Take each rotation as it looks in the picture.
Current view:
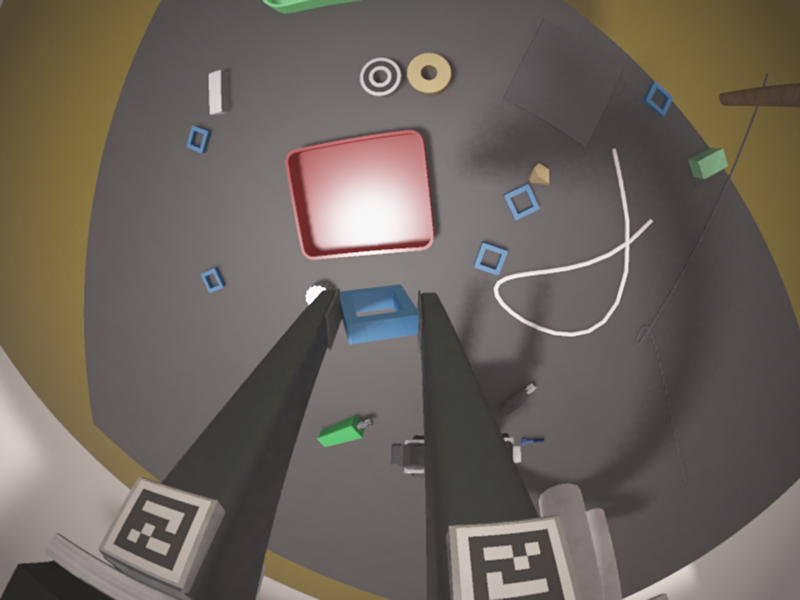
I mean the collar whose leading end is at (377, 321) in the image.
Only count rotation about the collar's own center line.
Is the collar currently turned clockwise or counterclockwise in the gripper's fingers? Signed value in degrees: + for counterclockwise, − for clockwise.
17
